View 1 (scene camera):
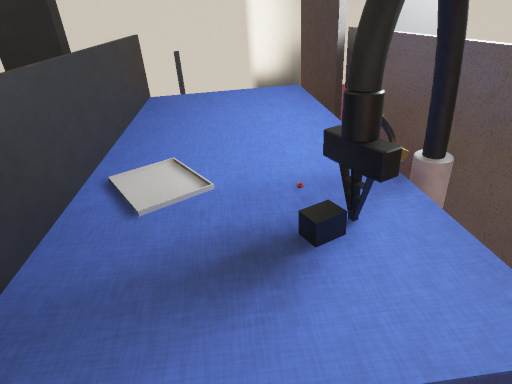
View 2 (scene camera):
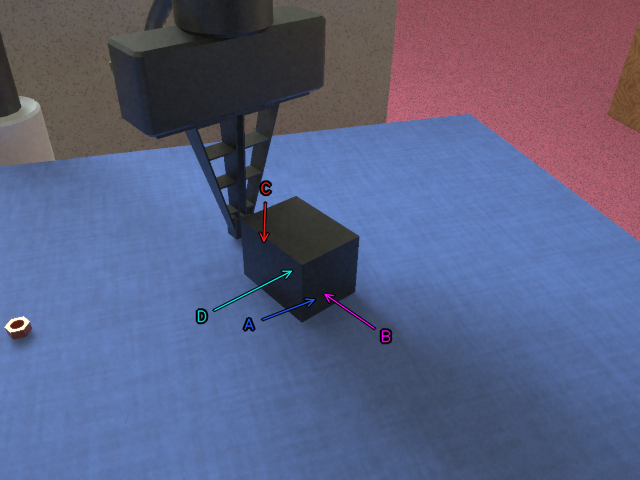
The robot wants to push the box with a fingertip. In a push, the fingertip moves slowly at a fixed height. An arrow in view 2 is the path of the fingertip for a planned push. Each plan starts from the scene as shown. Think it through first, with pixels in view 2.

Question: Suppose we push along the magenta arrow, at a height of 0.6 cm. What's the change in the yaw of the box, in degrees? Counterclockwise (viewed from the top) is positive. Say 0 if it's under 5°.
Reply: Center of mass: [298, 256]
Path: [374, 328] to [325, 294]
The line of the push goes through the center of mass.
That leaves almost no lever to turn it.
Answer: 0

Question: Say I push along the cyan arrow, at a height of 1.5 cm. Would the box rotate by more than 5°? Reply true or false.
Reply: Center of mass: [298, 256]
Path: [214, 310] to [291, 271]
Looking along the push, its line passes 0.1 cm right of the center of mass.
That leaves almost no lever to turn it.
Answer: false
